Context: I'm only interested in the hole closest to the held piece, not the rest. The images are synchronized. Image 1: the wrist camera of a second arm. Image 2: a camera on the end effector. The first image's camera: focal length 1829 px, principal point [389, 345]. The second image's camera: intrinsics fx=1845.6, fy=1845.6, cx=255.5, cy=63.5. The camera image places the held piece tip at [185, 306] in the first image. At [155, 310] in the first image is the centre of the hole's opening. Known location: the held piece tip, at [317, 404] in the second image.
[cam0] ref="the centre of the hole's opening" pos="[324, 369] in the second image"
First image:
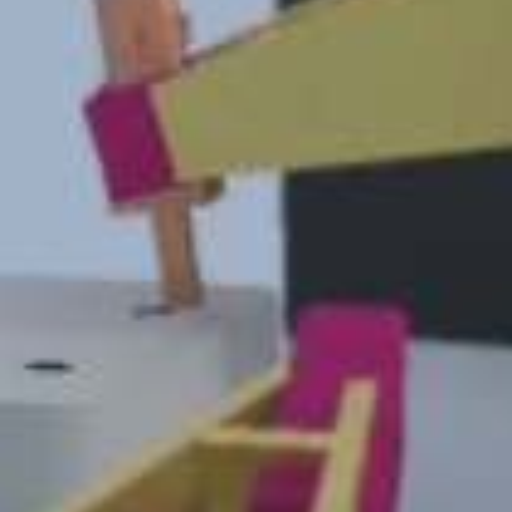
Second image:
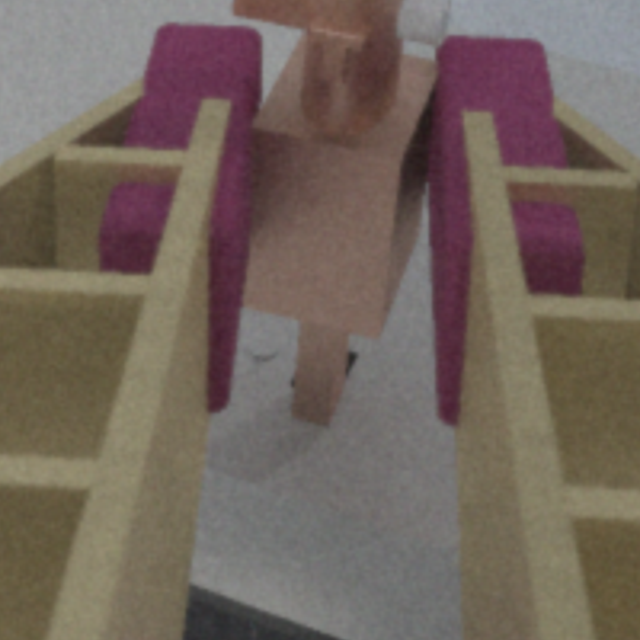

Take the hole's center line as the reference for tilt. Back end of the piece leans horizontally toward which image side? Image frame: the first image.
Left

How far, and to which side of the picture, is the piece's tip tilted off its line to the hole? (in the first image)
7° to the right

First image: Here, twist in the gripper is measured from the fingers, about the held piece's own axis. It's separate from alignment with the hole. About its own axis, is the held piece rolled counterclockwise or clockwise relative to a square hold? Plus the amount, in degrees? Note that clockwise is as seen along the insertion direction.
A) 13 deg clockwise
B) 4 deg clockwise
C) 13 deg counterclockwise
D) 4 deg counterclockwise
A

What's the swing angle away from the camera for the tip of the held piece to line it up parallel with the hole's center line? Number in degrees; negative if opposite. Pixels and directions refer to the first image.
3

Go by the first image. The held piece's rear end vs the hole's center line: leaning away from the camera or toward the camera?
Away
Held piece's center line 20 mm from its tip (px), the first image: [157, 133]
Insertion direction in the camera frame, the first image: [0.01, 0.97, 0.23]
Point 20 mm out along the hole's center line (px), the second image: [332, 155]
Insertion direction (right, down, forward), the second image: [0.00, 0.77, 0.63]
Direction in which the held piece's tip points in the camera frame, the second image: [-0.06, 0.84, 0.53]
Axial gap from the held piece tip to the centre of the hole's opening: 0 mm
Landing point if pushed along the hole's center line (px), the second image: [317, 408]
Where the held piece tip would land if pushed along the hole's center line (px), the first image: [185, 310]
